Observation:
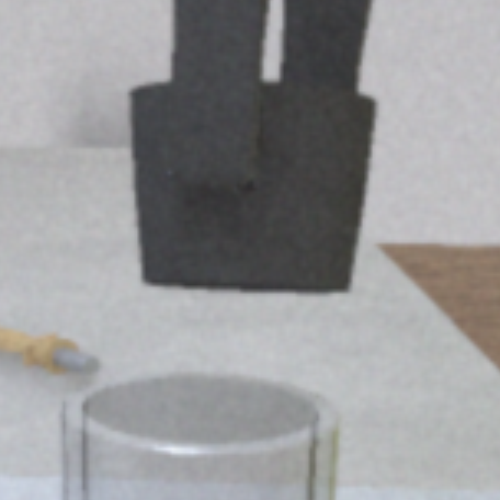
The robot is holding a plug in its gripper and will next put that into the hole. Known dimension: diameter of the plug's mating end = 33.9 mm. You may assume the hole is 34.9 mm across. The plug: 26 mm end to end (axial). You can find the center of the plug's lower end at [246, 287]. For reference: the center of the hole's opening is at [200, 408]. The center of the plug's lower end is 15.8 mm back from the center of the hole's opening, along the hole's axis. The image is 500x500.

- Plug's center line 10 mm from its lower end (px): [248, 216]
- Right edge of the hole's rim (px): [318, 412]
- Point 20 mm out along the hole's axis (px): [204, 269]
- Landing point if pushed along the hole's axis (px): [242, 393]
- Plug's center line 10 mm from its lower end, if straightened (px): [248, 217]

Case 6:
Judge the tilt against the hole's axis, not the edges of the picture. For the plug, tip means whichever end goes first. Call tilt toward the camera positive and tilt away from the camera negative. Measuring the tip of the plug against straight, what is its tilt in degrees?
+15°

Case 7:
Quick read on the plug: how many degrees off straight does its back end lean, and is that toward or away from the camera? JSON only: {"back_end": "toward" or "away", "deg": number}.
{"back_end": "away", "deg": 15}

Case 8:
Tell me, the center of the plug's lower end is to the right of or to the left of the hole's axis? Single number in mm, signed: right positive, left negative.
6

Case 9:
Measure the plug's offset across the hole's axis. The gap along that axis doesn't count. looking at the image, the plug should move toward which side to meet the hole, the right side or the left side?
the left side

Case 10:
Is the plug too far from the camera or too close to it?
Too far from the camera, by 9 mm.

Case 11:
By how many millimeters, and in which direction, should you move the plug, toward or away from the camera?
9 mm toward the camera
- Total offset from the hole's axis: 11 mm
